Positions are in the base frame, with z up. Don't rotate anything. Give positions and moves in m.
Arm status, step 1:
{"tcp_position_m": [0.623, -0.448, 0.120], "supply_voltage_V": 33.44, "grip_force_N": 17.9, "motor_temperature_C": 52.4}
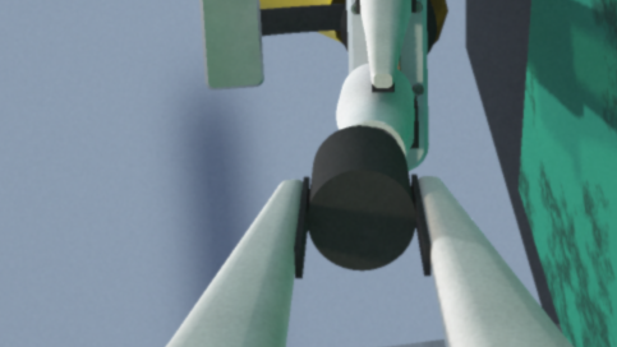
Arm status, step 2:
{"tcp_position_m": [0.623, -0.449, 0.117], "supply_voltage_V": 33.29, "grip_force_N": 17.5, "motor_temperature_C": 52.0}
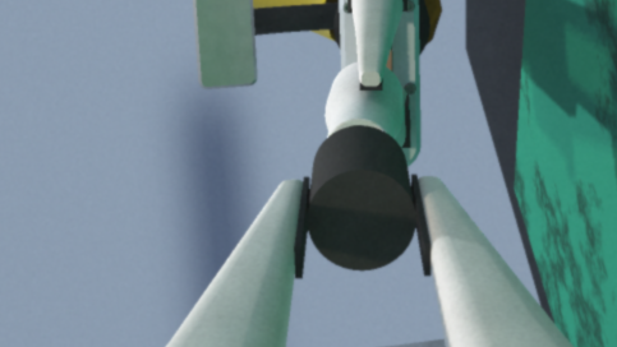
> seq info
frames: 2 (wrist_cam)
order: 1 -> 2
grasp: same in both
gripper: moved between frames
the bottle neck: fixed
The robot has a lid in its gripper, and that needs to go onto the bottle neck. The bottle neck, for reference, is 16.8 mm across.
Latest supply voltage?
33.29 V
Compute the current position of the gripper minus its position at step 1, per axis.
[0.000, -0.001, -0.003]
